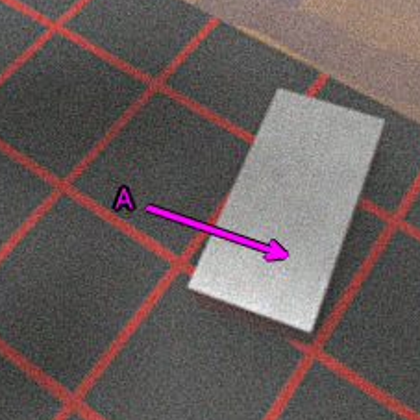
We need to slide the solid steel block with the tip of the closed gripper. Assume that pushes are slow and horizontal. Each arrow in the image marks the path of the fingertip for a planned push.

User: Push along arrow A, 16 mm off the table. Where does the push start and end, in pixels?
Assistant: From (148, 207) to (284, 254)

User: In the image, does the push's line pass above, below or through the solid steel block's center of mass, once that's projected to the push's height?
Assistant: Below it

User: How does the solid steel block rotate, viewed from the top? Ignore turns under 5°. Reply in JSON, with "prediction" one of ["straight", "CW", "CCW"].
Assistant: {"prediction": "CCW"}
